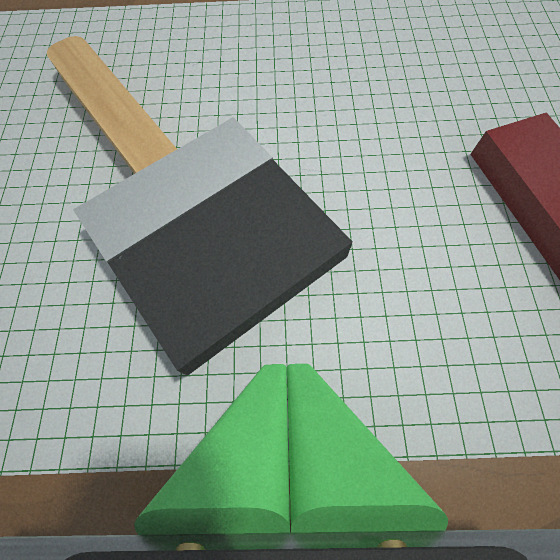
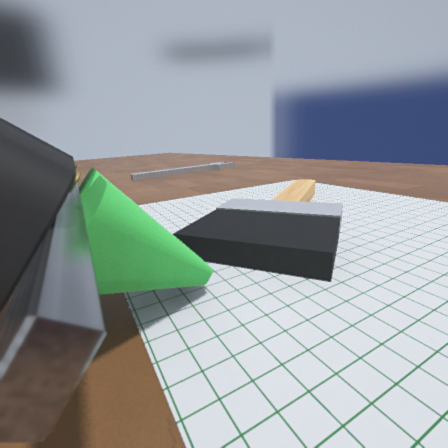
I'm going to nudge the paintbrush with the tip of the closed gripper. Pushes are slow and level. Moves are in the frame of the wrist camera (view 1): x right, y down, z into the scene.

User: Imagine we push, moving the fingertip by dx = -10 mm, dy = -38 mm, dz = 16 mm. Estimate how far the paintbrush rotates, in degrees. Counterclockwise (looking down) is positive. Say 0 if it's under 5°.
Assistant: 6
